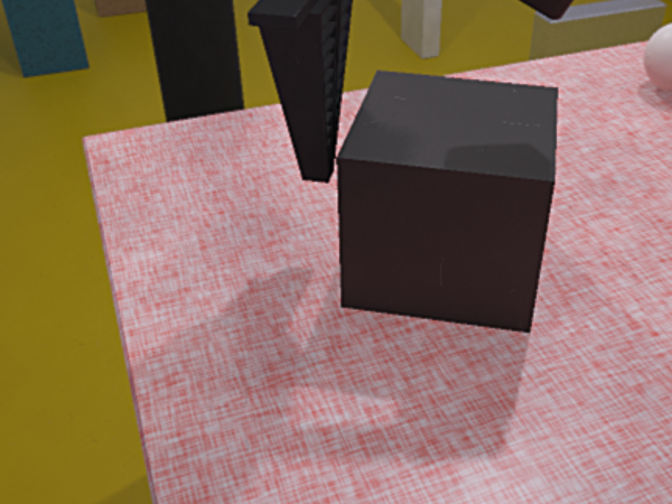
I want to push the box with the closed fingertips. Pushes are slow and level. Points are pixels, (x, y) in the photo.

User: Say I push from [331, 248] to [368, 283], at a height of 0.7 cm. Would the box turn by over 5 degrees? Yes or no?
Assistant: Yes
